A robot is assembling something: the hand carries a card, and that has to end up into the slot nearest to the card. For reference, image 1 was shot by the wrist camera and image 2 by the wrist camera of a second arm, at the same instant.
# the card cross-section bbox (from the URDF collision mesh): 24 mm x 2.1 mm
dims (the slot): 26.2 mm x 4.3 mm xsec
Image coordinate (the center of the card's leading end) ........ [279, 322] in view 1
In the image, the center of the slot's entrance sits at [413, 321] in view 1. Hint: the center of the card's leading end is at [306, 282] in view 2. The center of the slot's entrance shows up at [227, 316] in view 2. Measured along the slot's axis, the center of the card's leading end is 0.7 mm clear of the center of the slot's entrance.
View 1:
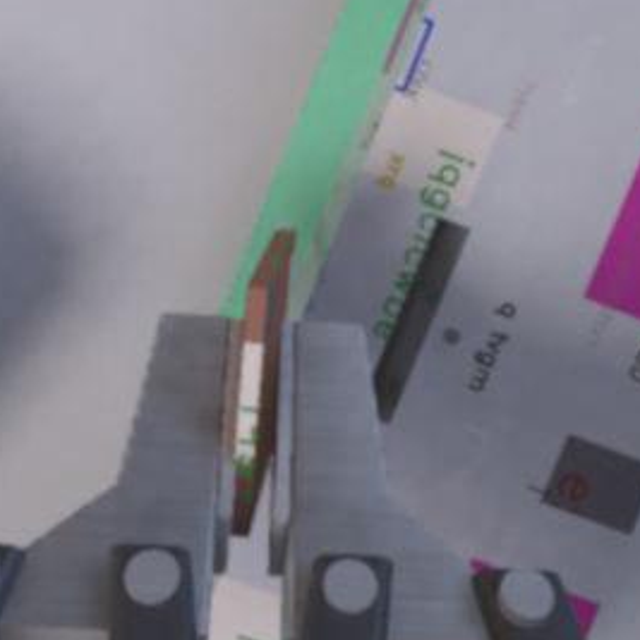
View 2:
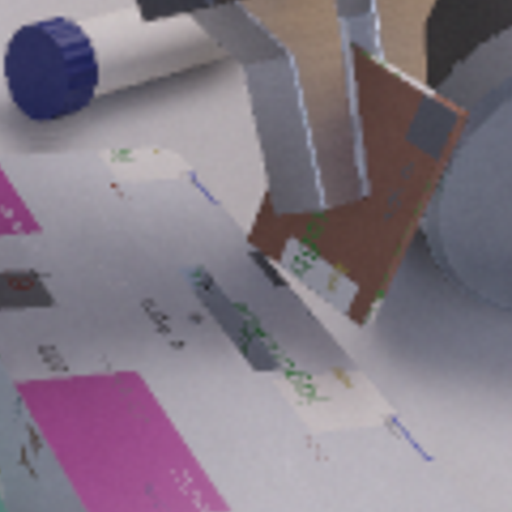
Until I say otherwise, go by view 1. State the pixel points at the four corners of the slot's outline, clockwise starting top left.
[438, 216], [471, 228], [389, 425], [356, 413]

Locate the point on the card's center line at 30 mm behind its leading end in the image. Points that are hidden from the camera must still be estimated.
[250, 405]

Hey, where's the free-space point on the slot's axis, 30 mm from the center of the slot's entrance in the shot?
[453, 417]

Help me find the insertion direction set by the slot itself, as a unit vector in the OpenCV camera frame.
[-0.06, -0.09, 0.99]

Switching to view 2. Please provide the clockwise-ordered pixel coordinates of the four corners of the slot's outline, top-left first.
[176, 267], [202, 265], [283, 369], [255, 372]

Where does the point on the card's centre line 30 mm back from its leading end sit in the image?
[391, 86]

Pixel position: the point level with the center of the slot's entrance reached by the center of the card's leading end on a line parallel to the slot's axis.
[305, 286]

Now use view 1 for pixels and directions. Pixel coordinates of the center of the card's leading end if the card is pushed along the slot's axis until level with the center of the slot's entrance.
[279, 320]

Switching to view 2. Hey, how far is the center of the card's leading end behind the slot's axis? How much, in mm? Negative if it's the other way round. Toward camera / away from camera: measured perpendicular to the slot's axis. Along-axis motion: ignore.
+13.2

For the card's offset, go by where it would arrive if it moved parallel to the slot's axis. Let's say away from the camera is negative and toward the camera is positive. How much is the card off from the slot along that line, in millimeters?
-13.2 mm

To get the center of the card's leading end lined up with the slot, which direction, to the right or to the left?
Left

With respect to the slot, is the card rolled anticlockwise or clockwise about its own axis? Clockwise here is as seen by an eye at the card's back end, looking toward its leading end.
Anticlockwise

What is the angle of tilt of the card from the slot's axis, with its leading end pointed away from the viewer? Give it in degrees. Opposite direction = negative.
-4

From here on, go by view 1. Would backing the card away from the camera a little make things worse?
No

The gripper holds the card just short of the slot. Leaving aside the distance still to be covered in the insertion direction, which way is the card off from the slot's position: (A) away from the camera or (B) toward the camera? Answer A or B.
B
